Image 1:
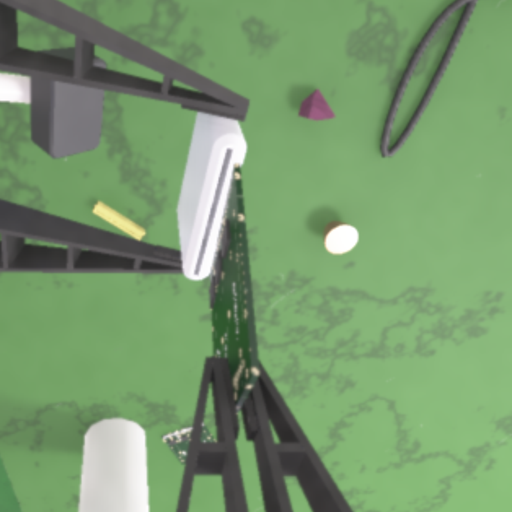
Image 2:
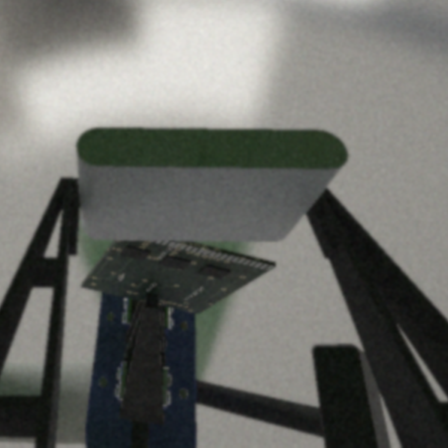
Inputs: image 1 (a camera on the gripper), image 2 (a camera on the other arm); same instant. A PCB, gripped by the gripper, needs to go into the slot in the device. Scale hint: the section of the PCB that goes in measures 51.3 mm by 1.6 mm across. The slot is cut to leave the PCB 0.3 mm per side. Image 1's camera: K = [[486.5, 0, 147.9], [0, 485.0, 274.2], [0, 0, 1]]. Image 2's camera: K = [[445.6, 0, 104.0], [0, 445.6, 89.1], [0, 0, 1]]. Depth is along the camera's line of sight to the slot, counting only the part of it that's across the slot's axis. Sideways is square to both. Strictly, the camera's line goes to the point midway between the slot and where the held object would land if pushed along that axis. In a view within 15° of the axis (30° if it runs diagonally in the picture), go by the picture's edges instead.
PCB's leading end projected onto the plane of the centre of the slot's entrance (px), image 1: (217, 199)
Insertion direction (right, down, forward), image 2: [0.01, -0.65, -0.76]

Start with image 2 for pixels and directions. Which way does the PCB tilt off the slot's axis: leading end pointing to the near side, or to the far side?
Far side
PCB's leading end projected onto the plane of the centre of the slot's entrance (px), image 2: (210, 227)

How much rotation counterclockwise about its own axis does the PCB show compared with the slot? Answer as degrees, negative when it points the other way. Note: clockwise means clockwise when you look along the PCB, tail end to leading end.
7
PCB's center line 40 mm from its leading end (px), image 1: (229, 344)
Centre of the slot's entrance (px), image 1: (211, 218)
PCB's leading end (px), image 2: (202, 245)
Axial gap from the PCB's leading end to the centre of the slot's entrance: 14.1 mm
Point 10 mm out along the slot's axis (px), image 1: (214, 236)
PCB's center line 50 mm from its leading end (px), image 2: (147, 293)

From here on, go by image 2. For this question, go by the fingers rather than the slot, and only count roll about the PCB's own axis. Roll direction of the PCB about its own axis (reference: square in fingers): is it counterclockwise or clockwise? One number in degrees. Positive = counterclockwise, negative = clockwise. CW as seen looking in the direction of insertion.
0
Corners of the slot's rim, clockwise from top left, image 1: (226, 148), (233, 148), (198, 275), (193, 275)
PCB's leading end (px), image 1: (222, 224)
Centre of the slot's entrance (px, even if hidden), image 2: (184, 227)

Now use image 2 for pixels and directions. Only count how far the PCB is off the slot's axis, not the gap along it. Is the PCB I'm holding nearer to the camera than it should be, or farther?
It's farther than it should be.

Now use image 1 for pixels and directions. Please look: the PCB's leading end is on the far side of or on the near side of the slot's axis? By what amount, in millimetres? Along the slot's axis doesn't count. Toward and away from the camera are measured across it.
Near side, 7.0 mm

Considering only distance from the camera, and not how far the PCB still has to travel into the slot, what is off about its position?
It is too close to the camera

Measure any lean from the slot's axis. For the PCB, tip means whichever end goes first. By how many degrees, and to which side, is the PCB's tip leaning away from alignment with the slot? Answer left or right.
7 degrees, right
